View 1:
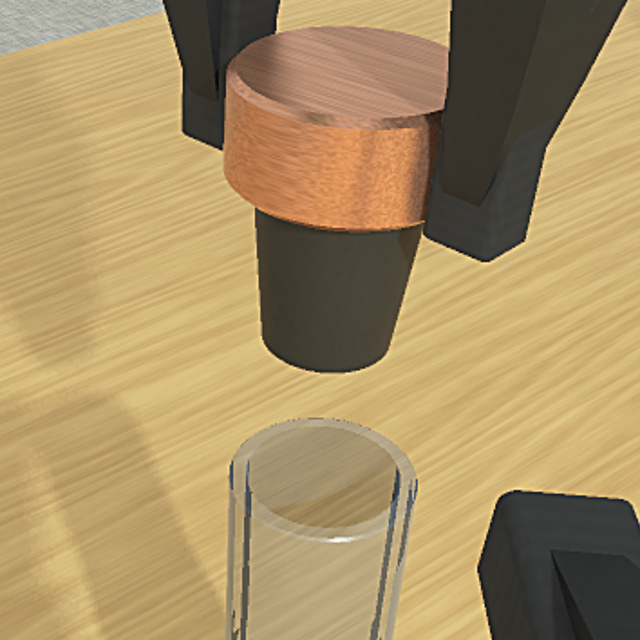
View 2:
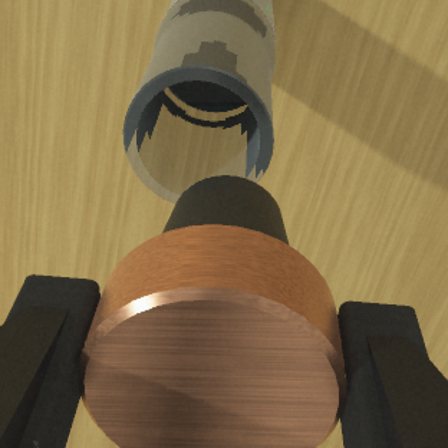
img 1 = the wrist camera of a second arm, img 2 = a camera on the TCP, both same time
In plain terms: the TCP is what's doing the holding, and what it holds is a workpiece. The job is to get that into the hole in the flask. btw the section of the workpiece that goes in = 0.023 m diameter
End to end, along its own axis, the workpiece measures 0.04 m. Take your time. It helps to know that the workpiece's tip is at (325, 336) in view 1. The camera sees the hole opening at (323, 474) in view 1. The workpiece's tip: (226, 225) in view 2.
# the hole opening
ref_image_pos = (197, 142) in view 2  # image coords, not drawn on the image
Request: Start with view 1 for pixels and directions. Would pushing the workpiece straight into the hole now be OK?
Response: Not yet. Move the workpiece 1.4 mm to the right and 9.2 mm nearer to the camera. Then push it straight in.
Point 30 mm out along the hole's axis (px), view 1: (338, 307)
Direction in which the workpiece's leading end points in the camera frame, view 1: [-0.01, 0.77, 0.63]
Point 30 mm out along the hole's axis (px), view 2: (182, 221)
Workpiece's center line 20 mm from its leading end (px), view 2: (220, 297)
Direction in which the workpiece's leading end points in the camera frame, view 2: [0.07, -0.59, 0.80]
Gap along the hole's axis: 18.9 mm
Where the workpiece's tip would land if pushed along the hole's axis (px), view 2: (230, 177)
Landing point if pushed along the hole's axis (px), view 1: (317, 435)
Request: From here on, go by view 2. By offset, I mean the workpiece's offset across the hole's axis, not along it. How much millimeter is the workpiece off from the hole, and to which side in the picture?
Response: 7.1 mm to the right
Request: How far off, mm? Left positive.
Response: -7.1 mm
